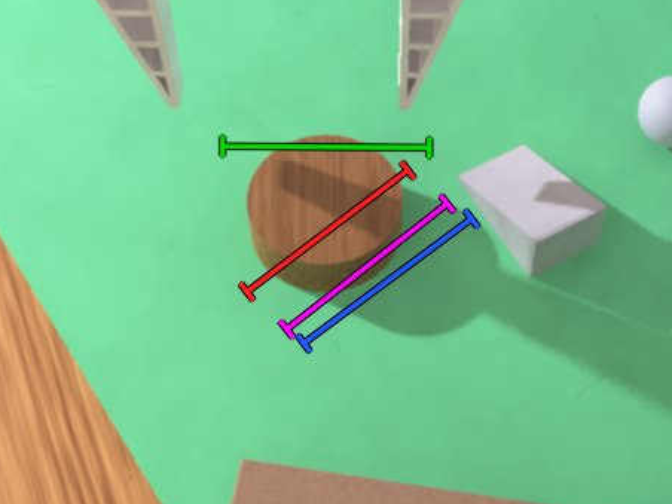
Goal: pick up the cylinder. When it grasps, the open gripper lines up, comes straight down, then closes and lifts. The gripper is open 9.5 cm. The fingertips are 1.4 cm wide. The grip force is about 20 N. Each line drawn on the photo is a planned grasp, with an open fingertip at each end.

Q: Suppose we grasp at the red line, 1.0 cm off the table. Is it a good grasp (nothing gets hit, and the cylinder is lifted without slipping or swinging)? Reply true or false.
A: true
